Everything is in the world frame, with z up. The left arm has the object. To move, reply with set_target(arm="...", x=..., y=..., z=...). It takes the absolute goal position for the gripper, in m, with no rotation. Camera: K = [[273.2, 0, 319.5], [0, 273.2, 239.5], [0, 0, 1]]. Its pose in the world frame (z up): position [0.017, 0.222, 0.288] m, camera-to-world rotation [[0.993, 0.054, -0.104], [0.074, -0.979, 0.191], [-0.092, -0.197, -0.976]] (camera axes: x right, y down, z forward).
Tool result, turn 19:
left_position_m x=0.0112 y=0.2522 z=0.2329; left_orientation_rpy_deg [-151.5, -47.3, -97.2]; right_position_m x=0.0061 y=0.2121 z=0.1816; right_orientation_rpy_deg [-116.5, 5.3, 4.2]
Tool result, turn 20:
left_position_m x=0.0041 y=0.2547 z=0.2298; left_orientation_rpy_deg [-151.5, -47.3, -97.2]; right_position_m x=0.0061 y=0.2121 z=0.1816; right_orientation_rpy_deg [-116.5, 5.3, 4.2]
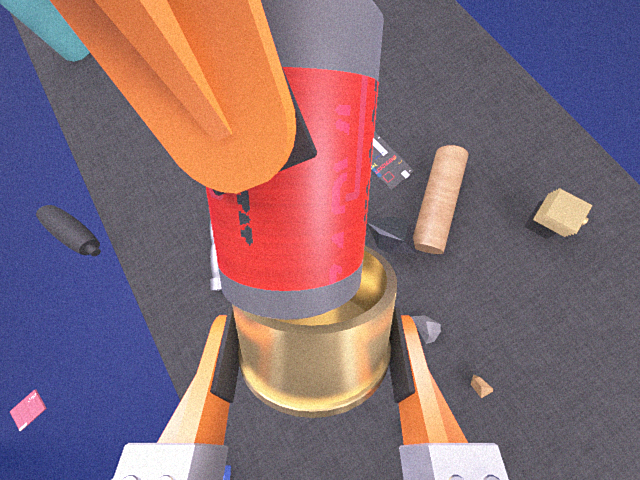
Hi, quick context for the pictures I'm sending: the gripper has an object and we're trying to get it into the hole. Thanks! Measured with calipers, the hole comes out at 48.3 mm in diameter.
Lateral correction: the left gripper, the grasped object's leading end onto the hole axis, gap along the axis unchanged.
set_target(arm="left", x=0.0083, y=0.2628, z=0.2197)
